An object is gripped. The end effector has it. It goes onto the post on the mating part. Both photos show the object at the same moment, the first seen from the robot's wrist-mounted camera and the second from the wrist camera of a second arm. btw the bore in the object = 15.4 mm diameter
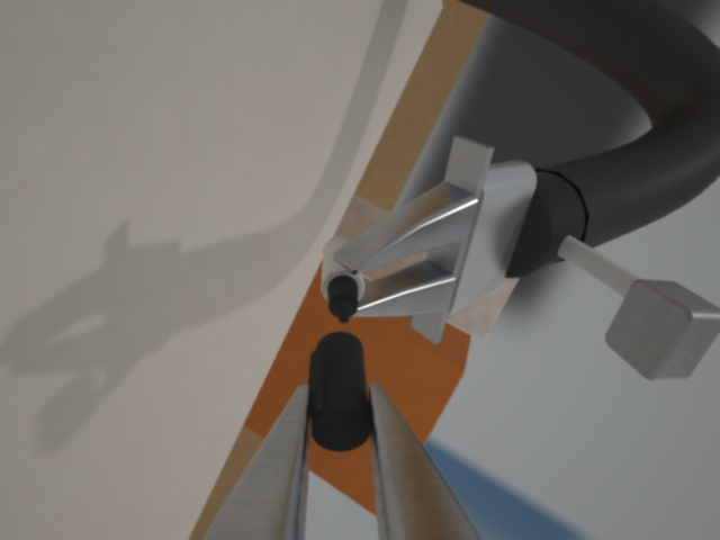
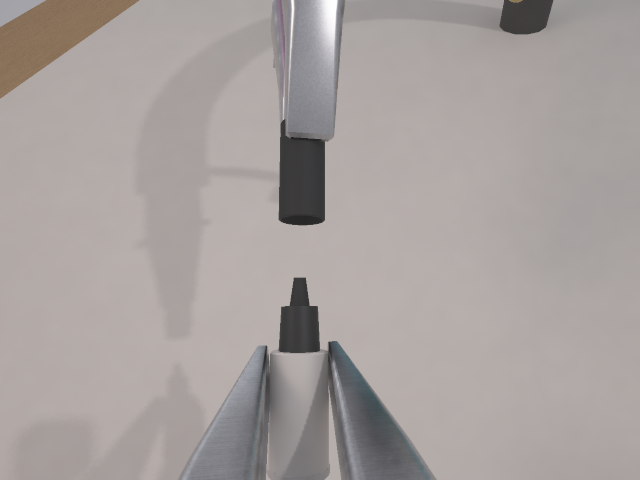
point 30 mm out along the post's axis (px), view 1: (345,367)
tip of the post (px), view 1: (343,319)
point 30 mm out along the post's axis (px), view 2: (300,196)
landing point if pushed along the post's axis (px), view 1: (339,317)
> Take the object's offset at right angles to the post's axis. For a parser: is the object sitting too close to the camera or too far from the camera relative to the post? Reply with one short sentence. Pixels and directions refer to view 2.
It is too far from the camera.
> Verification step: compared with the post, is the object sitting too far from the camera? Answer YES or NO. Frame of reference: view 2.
YES
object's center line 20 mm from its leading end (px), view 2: (302,169)
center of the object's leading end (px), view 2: (301,220)
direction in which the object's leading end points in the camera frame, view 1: [-0.05, -0.46, 0.89]
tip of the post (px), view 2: (299,277)
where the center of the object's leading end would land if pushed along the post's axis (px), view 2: (301,278)
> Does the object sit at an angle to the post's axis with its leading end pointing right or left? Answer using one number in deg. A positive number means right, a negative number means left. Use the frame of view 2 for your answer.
0
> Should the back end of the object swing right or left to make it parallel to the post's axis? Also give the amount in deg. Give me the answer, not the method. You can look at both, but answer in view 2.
0 degrees
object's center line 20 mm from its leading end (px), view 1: (340,388)
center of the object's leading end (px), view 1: (339,350)
